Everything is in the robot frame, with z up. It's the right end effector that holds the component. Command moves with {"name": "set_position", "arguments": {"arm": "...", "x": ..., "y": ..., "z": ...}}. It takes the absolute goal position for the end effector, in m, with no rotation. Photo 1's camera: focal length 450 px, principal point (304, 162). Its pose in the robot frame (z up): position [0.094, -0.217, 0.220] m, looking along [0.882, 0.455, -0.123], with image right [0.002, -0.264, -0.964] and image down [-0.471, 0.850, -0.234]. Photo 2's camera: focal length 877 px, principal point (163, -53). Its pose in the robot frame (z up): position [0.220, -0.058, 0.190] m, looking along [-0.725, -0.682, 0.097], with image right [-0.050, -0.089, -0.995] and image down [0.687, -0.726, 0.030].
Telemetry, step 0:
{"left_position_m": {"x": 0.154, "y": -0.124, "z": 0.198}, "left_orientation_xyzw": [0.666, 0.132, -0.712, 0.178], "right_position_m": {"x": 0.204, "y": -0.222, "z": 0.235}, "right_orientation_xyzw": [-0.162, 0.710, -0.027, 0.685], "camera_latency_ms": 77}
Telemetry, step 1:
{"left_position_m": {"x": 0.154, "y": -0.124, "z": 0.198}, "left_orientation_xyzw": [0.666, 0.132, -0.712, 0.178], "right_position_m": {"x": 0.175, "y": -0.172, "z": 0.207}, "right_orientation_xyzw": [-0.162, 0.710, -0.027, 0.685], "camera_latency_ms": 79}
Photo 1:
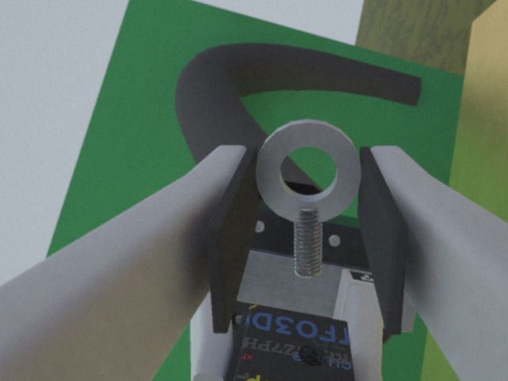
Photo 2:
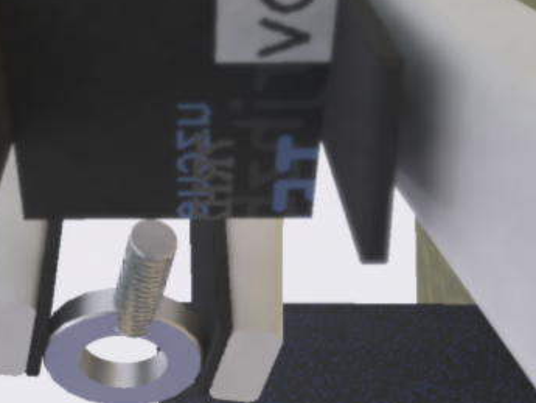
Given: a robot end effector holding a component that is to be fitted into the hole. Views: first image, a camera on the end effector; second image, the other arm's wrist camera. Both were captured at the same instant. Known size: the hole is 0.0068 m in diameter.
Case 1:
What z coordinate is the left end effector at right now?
0.198 m
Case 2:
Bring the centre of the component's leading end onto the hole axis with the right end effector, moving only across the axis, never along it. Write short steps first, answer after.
Now at {"x": 0.175, "y": -0.172, "z": 0.207}
Move by {"x": 0.000, "y": 0.000, "z": -0.005}
x: 0.175 + 0.000 = 0.175
y: -0.172 + 0.000 = -0.172
z: 0.207 - 0.005 = 0.202
Final answer: {"name": "set_position", "arguments": {"arm": "right", "x": 0.175, "y": -0.172, "z": 0.202}}
